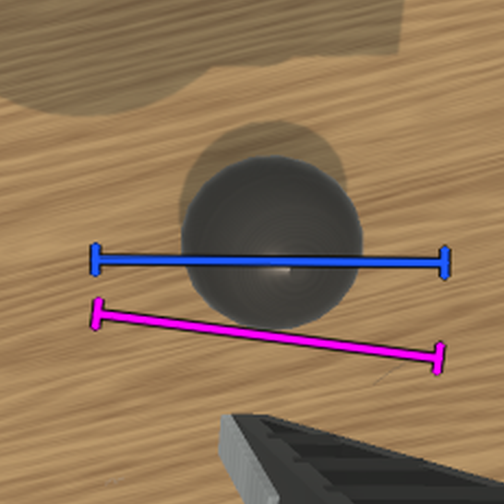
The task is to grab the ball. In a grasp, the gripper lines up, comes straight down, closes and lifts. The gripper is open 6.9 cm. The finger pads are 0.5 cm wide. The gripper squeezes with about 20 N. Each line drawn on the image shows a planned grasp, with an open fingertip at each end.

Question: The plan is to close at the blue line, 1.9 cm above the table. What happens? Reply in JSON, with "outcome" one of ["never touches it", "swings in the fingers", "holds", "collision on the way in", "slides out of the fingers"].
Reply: {"outcome": "holds"}
